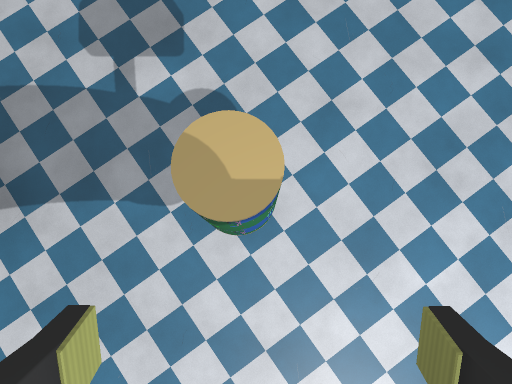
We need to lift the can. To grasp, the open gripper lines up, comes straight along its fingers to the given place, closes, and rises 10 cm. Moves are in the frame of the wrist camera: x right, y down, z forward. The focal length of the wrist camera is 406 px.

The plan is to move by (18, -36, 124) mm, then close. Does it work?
No.

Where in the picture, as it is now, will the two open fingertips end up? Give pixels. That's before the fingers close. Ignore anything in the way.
(206, 205) and (367, 205)

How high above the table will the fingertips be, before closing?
103 mm
